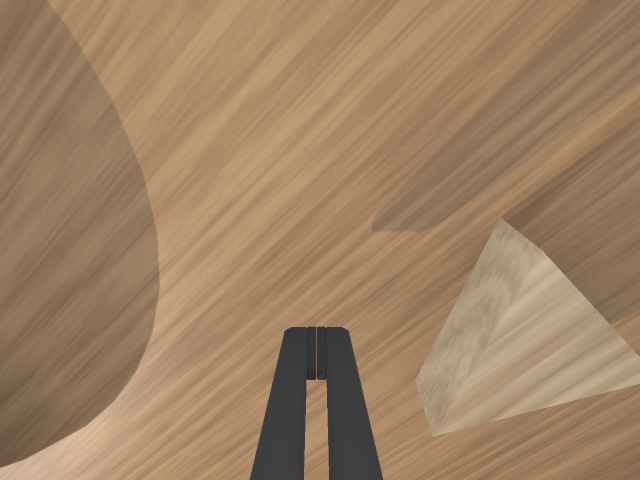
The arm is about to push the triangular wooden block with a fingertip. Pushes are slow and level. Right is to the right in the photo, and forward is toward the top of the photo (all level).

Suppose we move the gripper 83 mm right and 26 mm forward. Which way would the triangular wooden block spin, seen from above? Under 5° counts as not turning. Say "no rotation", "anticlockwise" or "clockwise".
clockwise

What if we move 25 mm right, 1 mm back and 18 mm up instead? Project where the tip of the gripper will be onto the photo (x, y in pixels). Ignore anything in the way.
(413, 378)

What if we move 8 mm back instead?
(316, 351)

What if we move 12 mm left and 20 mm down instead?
(280, 296)
